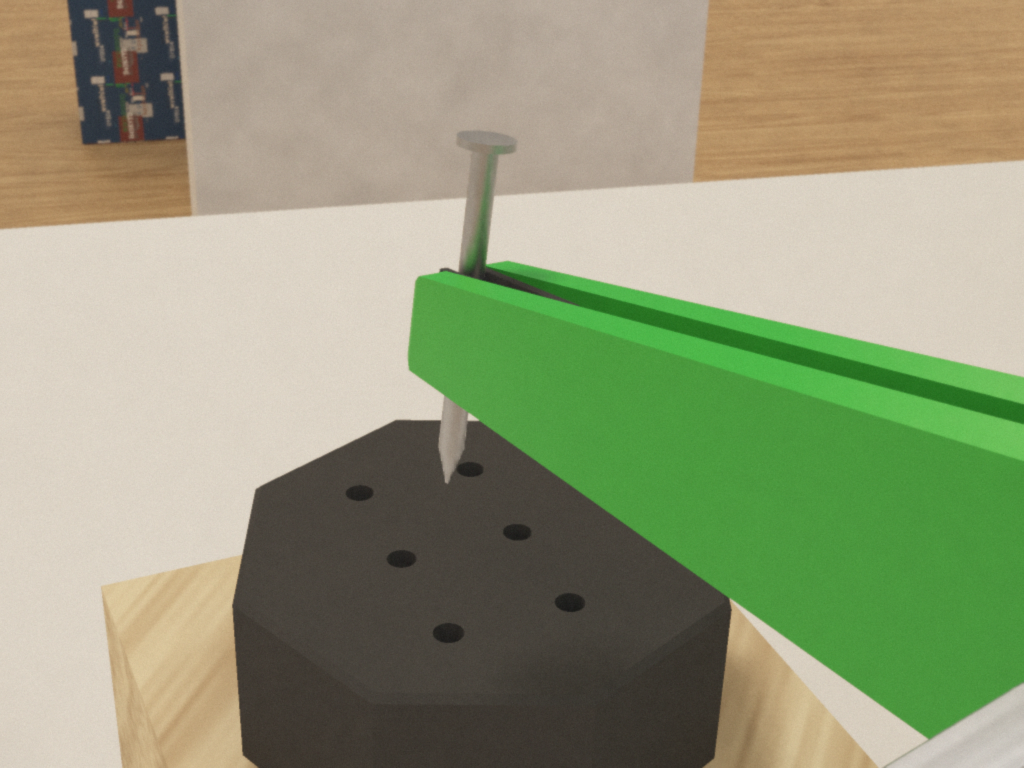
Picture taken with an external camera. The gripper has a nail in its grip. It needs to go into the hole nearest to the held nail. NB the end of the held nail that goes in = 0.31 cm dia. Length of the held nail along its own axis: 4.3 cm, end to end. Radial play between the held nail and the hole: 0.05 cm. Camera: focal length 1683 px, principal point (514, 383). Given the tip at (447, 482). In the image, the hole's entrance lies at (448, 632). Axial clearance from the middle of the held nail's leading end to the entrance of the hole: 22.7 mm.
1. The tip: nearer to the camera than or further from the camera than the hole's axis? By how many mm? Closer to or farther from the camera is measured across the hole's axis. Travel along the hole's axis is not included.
0.4 mm further

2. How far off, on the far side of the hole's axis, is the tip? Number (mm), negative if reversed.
+0.4

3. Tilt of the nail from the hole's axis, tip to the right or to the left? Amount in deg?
6° left

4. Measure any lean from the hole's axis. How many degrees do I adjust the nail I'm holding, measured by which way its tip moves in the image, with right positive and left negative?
6°

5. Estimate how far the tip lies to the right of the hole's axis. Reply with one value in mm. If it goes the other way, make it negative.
-0.4

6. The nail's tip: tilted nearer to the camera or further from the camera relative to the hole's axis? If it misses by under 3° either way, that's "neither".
Nearer

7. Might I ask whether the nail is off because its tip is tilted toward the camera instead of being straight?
Yes
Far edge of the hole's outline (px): (448, 623)
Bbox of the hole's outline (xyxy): [432, 623, 464, 643]
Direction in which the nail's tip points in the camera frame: [-0.12, 0.93, 0.35]
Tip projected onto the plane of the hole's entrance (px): (445, 631)
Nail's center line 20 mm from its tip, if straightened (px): (448, 337)
